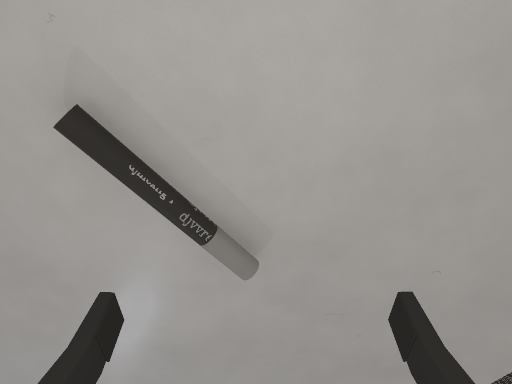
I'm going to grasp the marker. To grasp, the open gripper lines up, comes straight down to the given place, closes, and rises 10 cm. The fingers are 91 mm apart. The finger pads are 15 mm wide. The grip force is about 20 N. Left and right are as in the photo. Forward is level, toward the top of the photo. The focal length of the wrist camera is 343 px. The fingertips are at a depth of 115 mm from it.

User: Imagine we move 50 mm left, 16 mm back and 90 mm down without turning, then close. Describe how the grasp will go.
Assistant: It's held firmly, and lifts cleanly.

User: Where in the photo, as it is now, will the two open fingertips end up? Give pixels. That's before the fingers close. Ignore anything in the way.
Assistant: (90, 192) and (248, 192)

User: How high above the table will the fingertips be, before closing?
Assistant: 5 mm

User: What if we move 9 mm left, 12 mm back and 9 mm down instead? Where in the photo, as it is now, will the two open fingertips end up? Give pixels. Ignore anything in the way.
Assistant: (111, 306) and (353, 306)

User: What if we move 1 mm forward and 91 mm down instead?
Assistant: (173, 166) and (338, 165)

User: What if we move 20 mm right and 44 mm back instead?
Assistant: (192, 374) and (416, 374)
